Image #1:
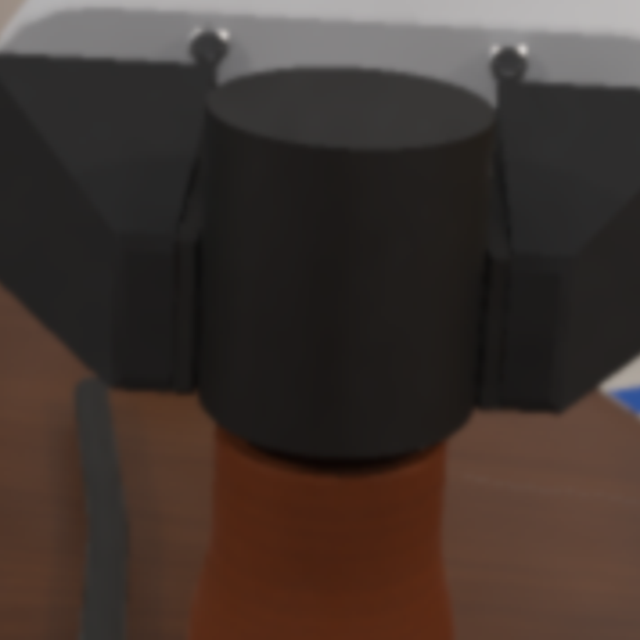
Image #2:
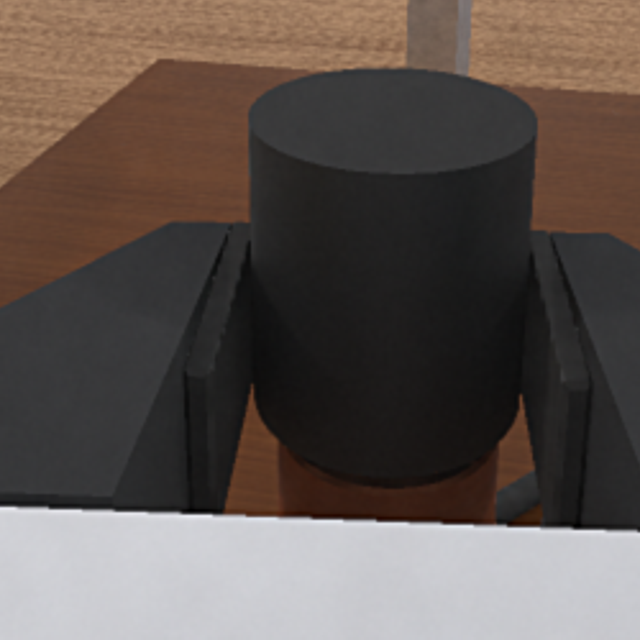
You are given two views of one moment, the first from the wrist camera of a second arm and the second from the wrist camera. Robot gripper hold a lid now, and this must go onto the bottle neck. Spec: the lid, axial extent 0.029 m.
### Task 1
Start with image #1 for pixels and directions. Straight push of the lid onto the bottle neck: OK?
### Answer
Yes. It's lined up and straight, so slide it straight on.
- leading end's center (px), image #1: (336, 399)
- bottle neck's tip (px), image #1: (331, 426)
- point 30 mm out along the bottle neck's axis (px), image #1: (346, 129)
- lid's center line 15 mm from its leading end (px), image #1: (343, 252)
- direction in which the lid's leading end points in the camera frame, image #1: [-0.05, 0.95, 0.31]
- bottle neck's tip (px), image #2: (388, 413)
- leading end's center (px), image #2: (386, 387)
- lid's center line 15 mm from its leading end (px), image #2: (389, 253)
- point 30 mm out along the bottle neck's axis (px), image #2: (395, 137)
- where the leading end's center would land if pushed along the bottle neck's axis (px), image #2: (385, 412)
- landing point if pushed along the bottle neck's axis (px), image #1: (334, 427)
